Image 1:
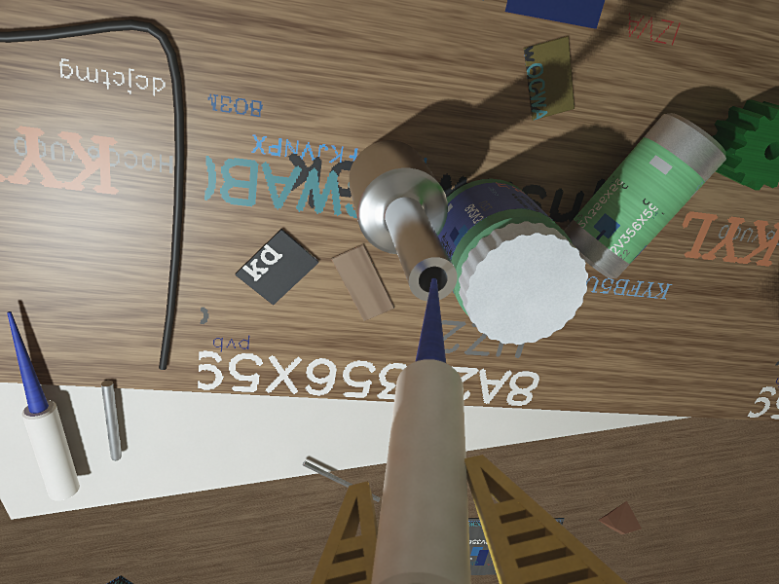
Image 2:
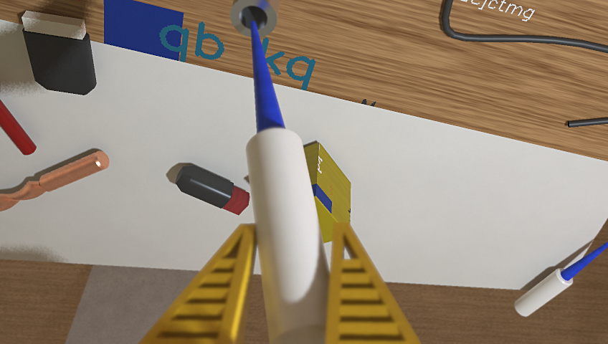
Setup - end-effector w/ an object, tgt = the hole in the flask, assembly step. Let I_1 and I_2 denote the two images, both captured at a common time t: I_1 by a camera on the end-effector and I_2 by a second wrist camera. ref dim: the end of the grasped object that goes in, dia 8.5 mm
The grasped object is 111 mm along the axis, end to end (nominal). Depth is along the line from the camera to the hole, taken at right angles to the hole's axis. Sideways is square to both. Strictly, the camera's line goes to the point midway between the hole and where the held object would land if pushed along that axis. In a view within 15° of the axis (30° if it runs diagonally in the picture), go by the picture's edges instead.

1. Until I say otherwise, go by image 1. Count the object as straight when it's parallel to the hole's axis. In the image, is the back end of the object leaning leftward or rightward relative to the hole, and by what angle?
Leftward, 11°

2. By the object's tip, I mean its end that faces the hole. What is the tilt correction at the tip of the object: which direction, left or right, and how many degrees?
Left, 11°

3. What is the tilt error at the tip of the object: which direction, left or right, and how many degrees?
Right, 11°

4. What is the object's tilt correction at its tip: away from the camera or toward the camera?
The tip needs 6° toward the camera.

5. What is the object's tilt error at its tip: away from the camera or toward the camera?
The tip is off by 6° away from the camera.

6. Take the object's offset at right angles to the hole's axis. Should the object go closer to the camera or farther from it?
Farther

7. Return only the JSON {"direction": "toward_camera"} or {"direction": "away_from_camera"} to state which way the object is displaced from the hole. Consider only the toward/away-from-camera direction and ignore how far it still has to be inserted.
{"direction": "toward_camera"}

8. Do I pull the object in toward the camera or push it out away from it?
Push it out away from the camera, 0.6 mm.
